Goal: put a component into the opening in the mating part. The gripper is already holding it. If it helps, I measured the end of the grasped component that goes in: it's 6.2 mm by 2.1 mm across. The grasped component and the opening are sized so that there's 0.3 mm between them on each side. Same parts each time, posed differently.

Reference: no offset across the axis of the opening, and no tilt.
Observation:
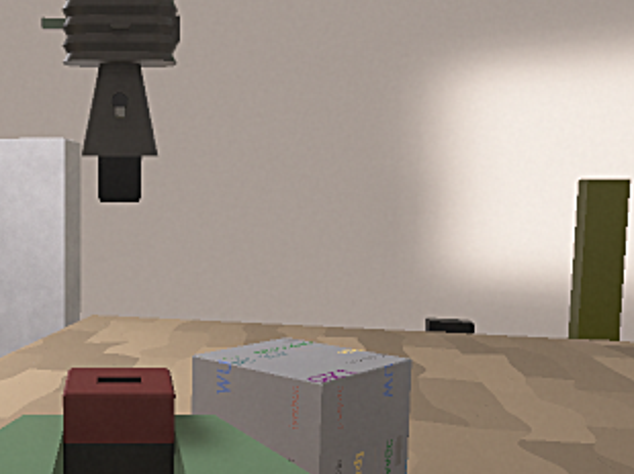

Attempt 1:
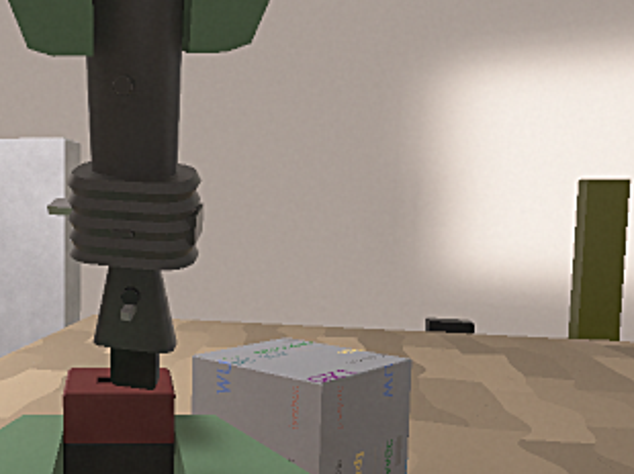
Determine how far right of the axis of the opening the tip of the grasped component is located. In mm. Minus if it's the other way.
2.3
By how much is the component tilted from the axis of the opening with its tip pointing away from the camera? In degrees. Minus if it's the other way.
12
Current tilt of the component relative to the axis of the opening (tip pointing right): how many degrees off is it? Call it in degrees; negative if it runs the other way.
1
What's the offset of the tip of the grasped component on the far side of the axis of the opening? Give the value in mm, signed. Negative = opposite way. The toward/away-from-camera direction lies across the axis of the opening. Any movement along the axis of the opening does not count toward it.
-11.2
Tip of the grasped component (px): (135, 384)
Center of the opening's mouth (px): (119, 380)
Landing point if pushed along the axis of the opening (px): (135, 408)

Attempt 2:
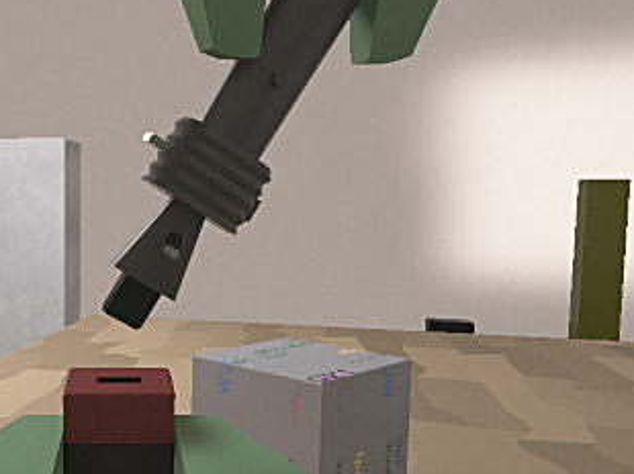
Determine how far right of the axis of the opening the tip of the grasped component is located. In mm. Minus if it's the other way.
0.0
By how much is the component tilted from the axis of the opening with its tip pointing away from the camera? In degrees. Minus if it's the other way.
-6
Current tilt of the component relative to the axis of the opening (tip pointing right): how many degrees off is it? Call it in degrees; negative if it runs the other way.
-31
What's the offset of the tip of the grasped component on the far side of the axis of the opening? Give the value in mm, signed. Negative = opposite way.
-2.6
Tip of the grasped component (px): (119, 320)
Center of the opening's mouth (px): (119, 380)
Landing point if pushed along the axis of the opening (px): (119, 386)

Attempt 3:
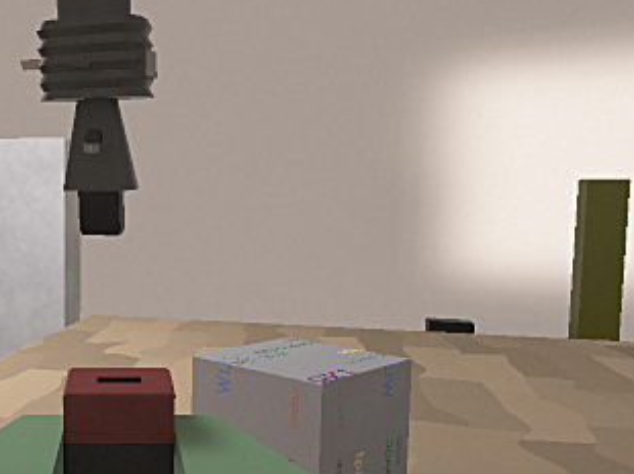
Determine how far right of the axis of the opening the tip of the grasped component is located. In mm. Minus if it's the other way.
-2.4
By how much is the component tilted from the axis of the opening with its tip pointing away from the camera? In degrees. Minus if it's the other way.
0
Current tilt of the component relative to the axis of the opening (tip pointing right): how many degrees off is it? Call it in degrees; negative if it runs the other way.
2
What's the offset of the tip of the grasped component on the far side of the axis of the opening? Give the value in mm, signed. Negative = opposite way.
-0.2
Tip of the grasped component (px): (102, 234)
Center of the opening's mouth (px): (119, 380)
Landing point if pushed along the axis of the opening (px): (102, 380)

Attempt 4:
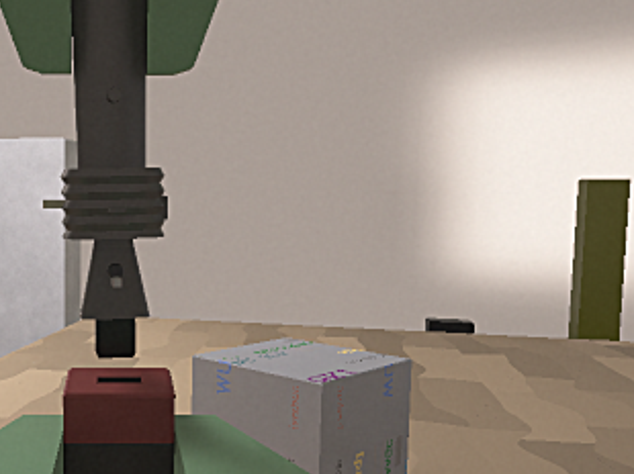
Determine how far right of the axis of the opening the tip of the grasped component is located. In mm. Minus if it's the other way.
-0.5
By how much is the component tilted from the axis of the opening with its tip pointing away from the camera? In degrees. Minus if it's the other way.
-3
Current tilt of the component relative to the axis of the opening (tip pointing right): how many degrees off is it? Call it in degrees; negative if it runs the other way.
1
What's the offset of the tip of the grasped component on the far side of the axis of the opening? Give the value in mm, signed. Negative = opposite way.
5.4
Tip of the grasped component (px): (115, 356)
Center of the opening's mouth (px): (119, 380)
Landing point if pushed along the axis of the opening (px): (115, 368)

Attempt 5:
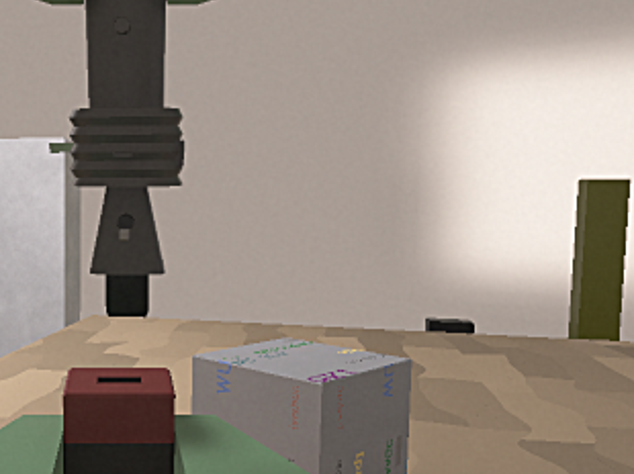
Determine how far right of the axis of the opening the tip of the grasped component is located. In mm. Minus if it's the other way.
1.3
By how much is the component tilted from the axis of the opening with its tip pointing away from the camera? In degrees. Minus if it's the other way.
0
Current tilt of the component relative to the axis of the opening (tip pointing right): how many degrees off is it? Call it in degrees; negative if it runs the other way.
1
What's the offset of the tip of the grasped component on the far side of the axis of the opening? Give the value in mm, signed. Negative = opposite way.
-1.5
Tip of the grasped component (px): (127, 315)
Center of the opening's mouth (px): (119, 380)
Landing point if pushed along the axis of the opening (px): (127, 383)

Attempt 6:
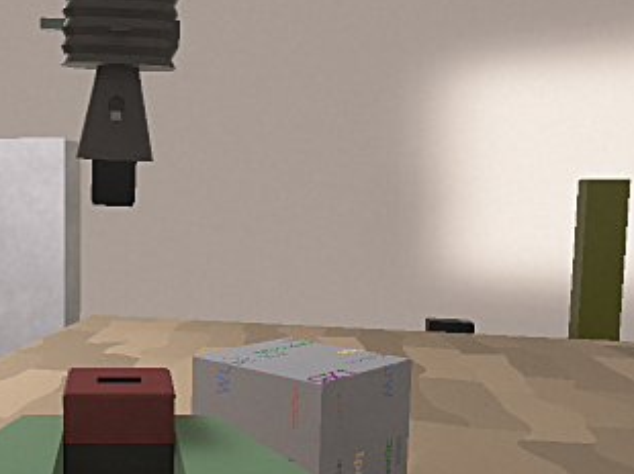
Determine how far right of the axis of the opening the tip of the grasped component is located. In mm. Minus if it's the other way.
-1.0
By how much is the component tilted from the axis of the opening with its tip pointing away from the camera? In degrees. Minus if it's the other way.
0
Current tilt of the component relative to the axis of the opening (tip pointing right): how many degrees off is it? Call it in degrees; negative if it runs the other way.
-2
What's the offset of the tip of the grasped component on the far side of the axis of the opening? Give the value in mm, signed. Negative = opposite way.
-1.0
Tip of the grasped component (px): (112, 205)
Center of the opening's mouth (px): (119, 380)
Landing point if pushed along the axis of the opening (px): (112, 382)

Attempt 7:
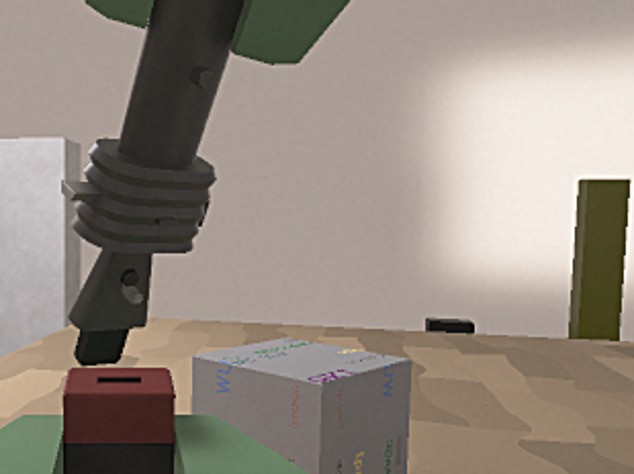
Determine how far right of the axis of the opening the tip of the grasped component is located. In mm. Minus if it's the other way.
-3.3
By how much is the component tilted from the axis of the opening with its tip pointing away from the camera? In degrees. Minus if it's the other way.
15
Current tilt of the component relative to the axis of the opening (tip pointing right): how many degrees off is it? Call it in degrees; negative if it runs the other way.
-14
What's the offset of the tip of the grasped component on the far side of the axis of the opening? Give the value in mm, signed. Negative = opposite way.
-10.5
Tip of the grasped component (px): (96, 360)
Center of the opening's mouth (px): (119, 380)
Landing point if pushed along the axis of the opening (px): (96, 406)
